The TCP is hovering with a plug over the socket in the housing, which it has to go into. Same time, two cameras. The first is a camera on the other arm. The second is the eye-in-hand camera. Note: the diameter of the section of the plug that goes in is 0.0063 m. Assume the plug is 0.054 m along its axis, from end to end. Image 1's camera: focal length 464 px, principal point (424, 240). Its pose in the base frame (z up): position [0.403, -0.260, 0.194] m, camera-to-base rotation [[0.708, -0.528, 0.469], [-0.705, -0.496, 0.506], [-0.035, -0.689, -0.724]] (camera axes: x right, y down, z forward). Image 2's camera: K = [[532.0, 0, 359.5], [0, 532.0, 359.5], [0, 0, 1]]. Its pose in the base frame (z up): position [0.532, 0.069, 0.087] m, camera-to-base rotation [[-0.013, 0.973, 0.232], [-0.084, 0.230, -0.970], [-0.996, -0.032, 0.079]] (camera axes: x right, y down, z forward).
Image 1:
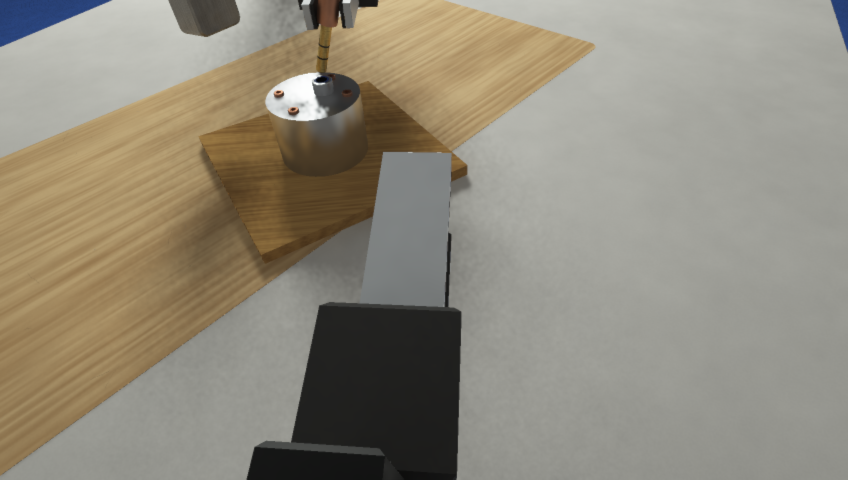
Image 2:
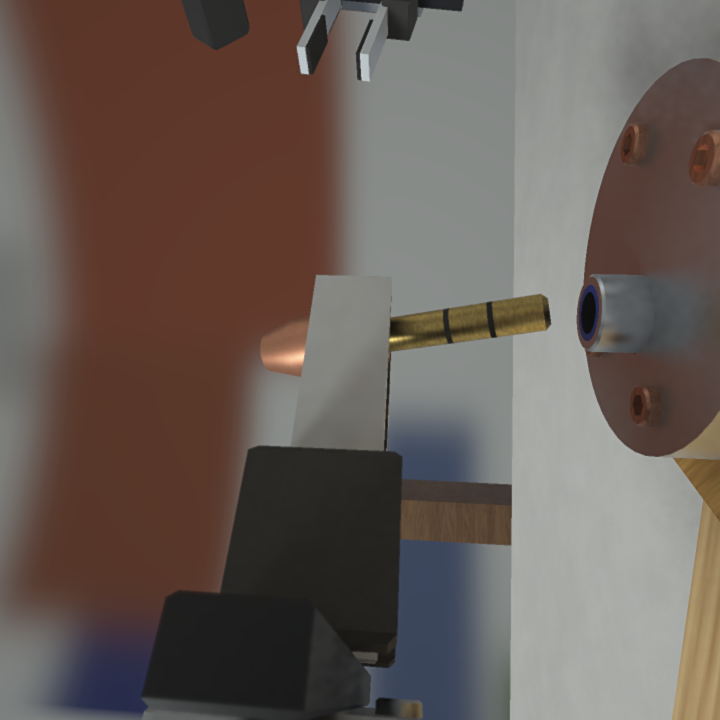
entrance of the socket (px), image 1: (321, 79)
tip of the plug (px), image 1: (321, 71)
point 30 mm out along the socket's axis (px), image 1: (311, 30)
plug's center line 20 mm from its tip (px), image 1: (324, 39)
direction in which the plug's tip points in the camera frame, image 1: [-0.27, 0.66, 0.70]
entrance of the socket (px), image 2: (588, 313)
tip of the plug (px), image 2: (549, 311)
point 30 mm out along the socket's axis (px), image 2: (406, 308)
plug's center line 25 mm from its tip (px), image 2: (406, 332)
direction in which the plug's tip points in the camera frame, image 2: [0.94, -0.12, -0.33]
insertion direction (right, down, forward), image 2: [1.00, 0.03, -0.08]
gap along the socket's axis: 5.9 mm
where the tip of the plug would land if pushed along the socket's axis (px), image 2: (585, 312)
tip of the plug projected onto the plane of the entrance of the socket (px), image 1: (322, 80)

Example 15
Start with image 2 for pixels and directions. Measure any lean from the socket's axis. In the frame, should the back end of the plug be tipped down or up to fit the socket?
up

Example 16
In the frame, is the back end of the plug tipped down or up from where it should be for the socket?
down

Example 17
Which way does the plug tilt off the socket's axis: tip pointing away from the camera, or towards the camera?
towards

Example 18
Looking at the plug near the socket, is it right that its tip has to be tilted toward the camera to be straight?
No

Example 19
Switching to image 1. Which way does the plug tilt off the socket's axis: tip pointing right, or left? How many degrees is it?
left, 17°

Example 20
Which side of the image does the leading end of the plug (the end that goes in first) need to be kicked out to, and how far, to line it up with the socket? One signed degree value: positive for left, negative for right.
-17°
